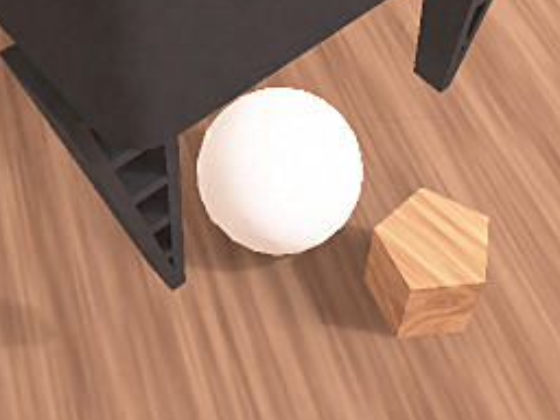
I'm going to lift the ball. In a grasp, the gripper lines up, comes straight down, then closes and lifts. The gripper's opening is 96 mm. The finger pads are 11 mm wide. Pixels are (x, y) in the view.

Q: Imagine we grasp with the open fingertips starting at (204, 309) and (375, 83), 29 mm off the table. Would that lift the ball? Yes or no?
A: Yes
